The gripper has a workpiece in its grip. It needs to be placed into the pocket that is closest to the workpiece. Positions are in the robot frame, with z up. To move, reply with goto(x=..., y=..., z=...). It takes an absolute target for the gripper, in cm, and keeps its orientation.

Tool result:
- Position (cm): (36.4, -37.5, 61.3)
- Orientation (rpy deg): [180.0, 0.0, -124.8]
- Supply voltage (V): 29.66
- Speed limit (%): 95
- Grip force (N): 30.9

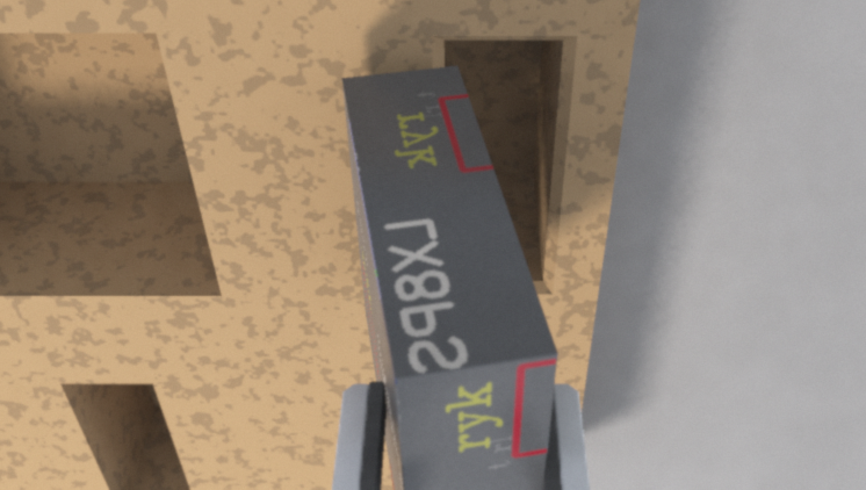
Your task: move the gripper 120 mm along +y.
goto(x=36.4, y=-25.5, z=61.3)
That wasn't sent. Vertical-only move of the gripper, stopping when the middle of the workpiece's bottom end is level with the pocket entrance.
goto(x=36.4, y=-37.5, z=60.9)
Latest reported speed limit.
95%
